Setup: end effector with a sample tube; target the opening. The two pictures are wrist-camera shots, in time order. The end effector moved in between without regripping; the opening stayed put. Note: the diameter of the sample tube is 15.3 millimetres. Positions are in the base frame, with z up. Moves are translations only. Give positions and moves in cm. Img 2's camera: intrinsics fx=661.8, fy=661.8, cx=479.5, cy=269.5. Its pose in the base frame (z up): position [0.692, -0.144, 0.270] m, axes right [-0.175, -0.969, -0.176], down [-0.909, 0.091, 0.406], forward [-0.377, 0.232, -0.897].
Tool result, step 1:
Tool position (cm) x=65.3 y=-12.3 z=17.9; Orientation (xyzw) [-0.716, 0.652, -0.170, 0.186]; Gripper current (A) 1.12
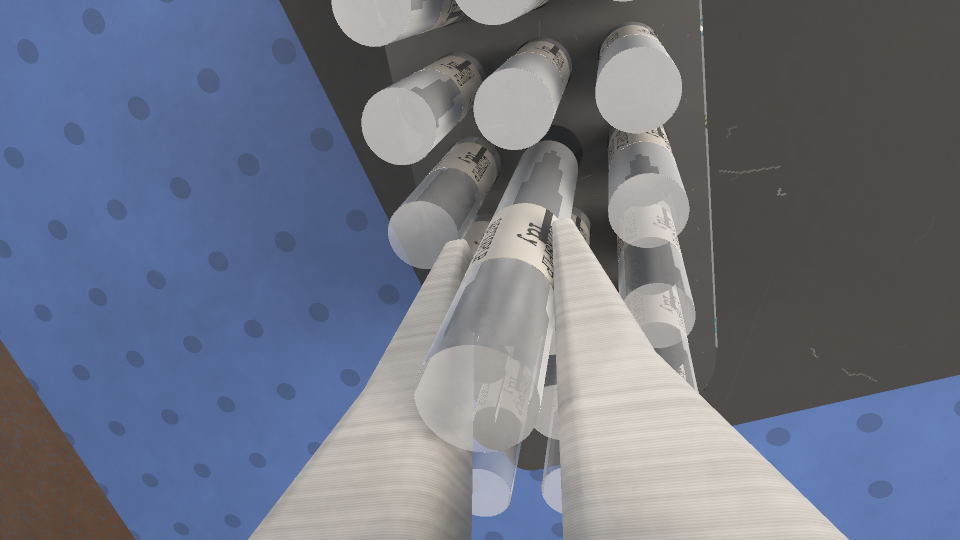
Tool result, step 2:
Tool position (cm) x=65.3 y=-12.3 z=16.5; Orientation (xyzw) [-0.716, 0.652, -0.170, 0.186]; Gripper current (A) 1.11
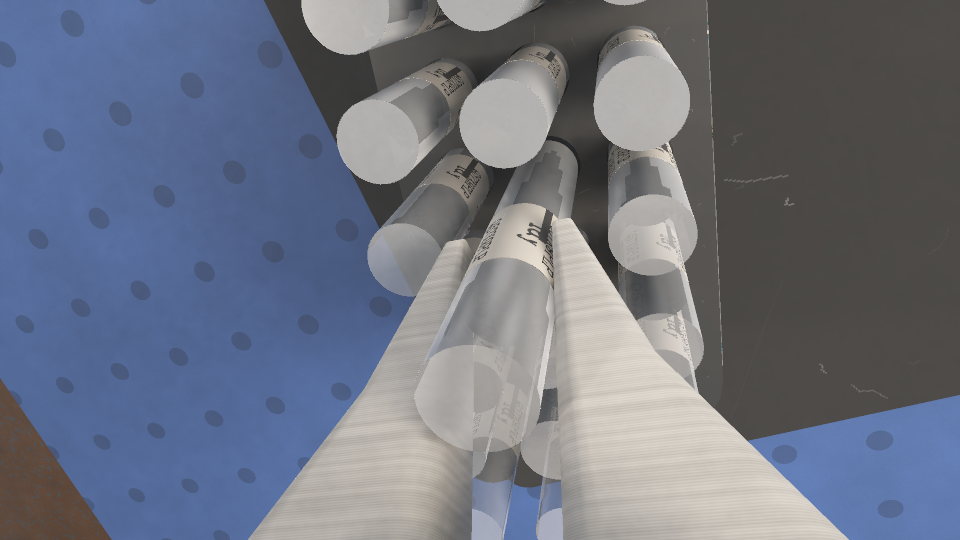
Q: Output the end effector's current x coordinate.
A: 65.3 cm
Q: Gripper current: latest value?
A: 1.11 A
